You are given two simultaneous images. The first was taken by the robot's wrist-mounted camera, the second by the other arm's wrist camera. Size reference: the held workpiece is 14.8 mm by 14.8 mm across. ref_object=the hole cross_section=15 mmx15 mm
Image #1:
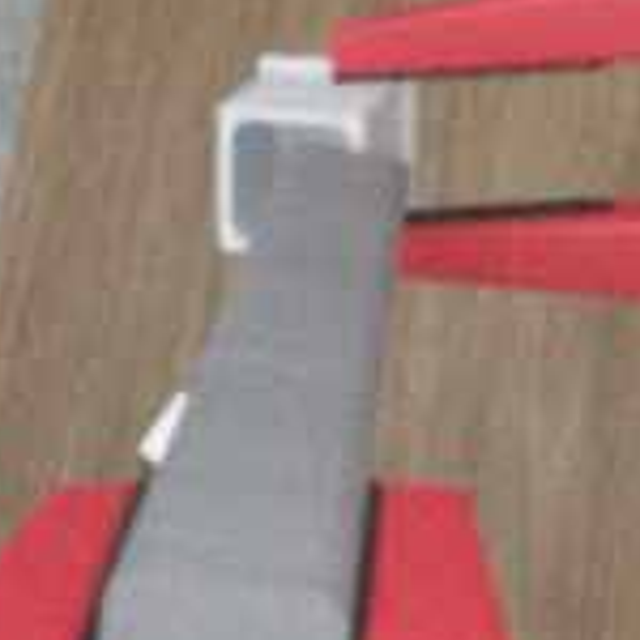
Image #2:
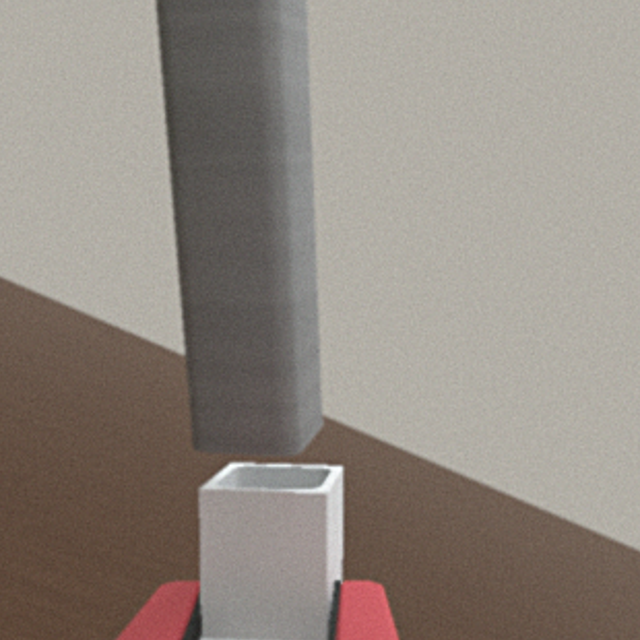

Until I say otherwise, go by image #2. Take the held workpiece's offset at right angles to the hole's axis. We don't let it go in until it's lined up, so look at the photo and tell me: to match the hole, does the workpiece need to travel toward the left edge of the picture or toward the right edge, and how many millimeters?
Toward the right edge, 2 mm
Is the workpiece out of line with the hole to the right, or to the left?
left
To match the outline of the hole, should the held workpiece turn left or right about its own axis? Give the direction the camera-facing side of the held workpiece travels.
Right
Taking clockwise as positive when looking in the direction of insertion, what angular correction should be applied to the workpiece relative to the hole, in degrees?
-7°
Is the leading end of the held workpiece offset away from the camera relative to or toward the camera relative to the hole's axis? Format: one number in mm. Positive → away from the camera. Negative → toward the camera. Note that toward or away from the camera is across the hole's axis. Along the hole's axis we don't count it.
-8
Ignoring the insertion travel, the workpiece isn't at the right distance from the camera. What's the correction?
Move it farther from the camera.
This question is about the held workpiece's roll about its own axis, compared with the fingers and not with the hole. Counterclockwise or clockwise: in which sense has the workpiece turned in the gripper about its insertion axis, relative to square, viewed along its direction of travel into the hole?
Clockwise
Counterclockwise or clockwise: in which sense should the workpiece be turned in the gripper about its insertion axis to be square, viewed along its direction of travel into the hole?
Counterclockwise
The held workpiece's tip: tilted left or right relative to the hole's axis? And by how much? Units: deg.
Right, 3°
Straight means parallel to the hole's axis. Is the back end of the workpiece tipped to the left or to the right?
left
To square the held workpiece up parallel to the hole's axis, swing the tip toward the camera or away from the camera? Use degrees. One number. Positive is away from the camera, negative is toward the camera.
-9
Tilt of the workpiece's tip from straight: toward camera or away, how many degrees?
Away, 9°
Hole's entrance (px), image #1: [291, 183]
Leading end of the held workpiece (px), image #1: [341, 210]
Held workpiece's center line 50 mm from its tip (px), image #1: [295, 388]
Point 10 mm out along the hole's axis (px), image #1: [266, 206]
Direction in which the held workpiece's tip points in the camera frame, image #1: [0.02, -0.23, 0.97]
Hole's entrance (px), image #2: [275, 476]
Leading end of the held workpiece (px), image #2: [260, 435]
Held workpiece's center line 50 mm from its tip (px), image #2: [236, 36]
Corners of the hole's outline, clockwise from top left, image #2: [211, 487], [237, 465], [333, 467], [319, 490]
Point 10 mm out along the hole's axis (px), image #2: [275, 408]
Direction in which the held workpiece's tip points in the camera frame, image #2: [0.02, 0.96, 0.28]
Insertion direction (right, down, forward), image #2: [-0.01, 0.99, 0.12]
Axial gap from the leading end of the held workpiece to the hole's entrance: 7 mm
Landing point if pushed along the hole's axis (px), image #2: [260, 489]
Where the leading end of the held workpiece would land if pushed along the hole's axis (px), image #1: [356, 192]
